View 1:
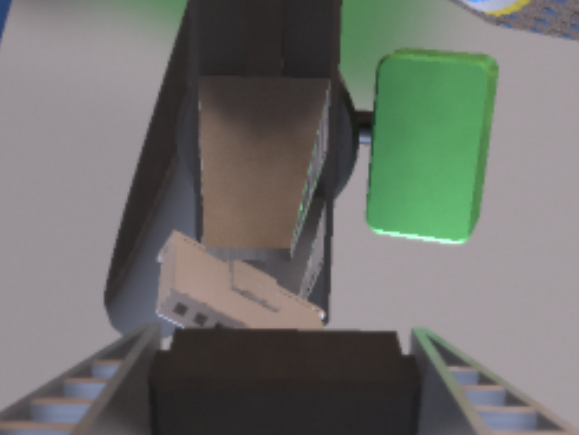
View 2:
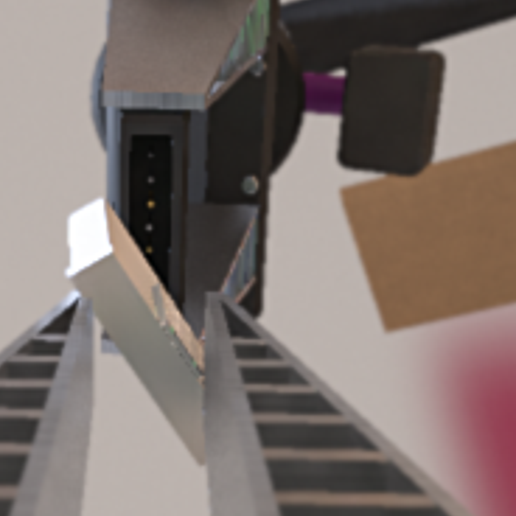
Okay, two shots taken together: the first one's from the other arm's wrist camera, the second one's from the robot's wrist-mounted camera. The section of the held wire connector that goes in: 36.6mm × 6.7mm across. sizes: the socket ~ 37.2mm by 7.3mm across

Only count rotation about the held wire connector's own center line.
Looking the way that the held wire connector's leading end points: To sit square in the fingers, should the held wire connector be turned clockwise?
yes

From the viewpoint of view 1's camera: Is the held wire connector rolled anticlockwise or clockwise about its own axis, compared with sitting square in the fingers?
clockwise
